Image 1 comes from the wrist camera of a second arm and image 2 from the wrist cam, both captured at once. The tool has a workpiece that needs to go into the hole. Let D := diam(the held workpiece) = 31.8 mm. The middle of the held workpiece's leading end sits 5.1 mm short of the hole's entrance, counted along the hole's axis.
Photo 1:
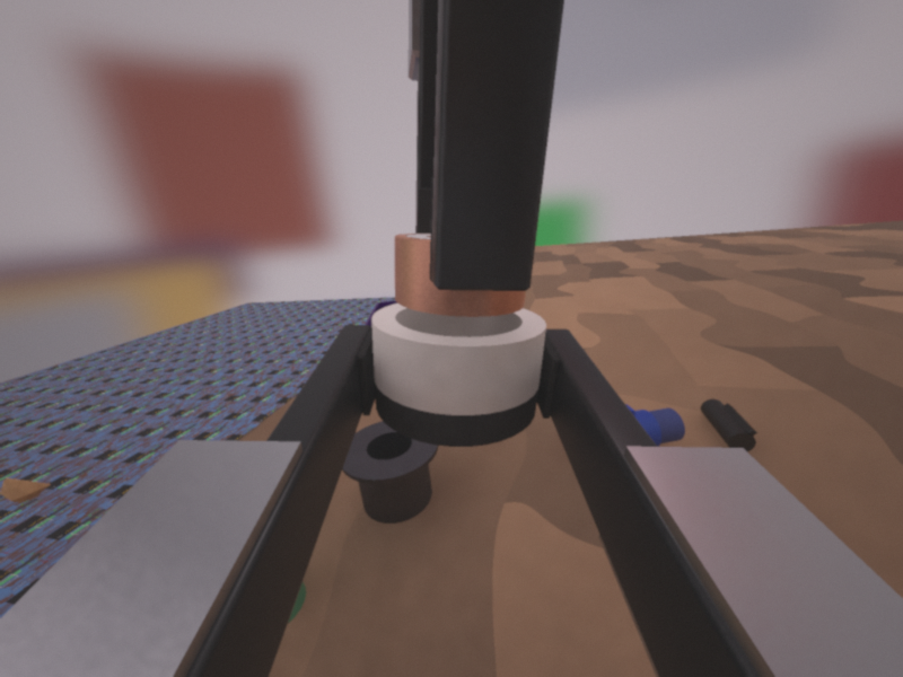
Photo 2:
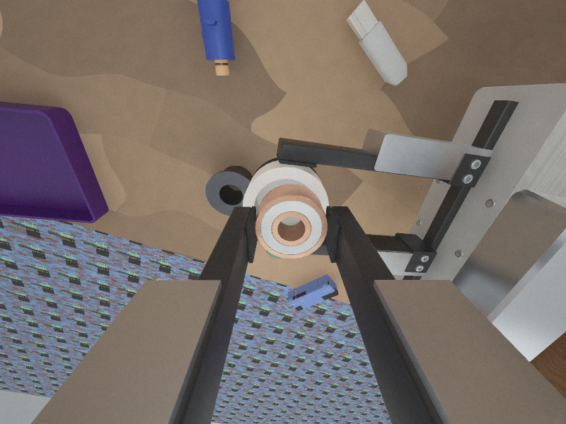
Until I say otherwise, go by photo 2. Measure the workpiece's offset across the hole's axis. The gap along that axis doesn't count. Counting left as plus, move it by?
2.3 mm
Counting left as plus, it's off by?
-2.3 mm
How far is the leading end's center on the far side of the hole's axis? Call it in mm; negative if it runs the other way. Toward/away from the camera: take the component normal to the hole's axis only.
0.5
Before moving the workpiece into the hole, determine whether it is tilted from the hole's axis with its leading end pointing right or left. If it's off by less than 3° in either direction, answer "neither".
neither
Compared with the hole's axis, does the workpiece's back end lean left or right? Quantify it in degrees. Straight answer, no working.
0°
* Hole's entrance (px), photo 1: [458, 316]
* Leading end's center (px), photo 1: [459, 299]
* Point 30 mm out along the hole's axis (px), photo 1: [463, 192]
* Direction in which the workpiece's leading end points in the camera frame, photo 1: [-0.05, 0.95, 0.32]
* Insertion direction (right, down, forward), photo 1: [-0.03, 0.95, 0.32]
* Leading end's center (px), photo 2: [290, 214]
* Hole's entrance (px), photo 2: [285, 209]
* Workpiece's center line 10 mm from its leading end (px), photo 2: [291, 224]
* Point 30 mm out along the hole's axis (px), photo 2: [286, 242]
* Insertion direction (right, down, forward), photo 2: [0.00, -0.44, 0.90]
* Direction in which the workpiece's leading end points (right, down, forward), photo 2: [0.00, -0.42, 0.91]
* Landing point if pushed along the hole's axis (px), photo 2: [290, 210]
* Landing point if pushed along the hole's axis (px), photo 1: [458, 319]
